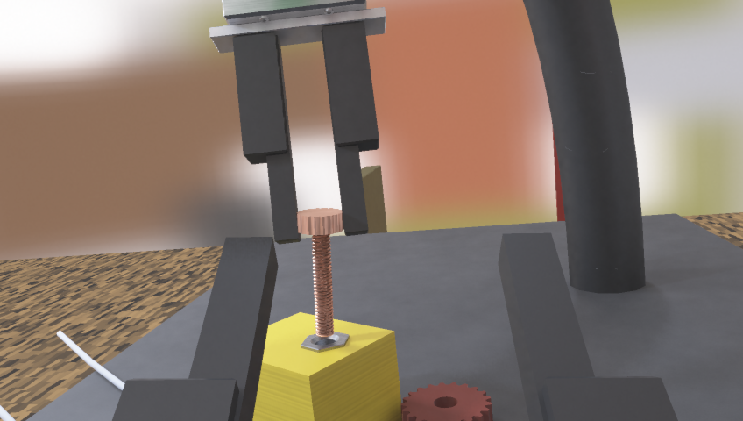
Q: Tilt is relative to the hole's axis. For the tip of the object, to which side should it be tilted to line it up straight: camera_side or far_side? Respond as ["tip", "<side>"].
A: ["tip", "camera_side"]
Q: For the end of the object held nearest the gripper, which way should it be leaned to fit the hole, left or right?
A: left
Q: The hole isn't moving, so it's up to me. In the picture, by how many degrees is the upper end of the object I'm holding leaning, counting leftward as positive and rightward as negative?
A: -4°
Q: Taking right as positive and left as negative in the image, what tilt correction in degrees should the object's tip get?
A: 4°
